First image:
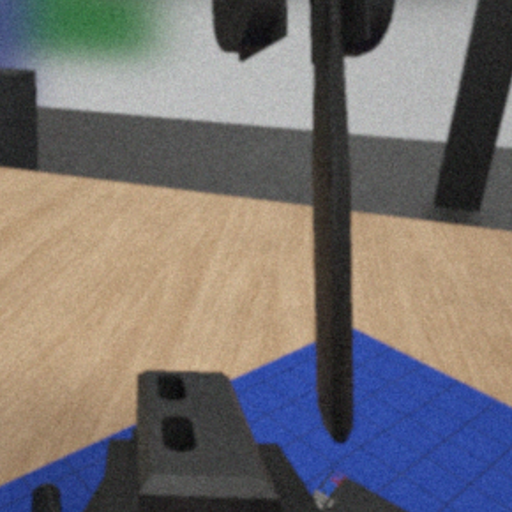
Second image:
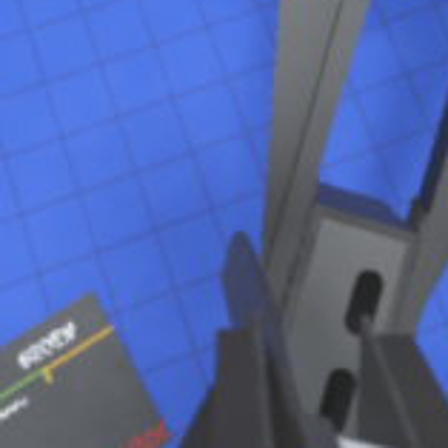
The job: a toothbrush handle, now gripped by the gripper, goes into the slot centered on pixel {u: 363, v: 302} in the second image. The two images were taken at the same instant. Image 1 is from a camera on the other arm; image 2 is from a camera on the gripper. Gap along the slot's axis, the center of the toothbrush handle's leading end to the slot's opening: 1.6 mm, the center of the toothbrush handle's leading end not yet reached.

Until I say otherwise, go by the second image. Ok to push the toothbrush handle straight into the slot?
No. Swing the toothbrush handle's tail end 4.6° left, pivoting on its leading end. Move the toothbrush handle 28.2 mm right and 10.3 mm down in the image. Then guide it straight in.

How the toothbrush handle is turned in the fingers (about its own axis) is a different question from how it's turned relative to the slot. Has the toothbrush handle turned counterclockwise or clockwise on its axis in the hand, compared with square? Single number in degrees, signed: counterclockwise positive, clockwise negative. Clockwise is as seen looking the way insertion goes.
-13.6
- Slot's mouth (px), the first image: x=178, y=432
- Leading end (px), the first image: x=335, y=434
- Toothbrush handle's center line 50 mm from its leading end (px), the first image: x=330, y=175
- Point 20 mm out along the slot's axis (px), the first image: x=181, y=334
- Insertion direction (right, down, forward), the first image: [-0.02, 0.99, 0.11]
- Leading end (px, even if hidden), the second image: x=233, y=254
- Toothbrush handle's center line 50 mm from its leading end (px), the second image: x=254, y=323
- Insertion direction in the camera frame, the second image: [0.02, 0.09, 1.00]
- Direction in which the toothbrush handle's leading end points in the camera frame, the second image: [-0.06, 0.07, 1.00]
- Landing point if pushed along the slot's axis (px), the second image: x=233, y=253
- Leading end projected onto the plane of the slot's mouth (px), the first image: x=334, y=441
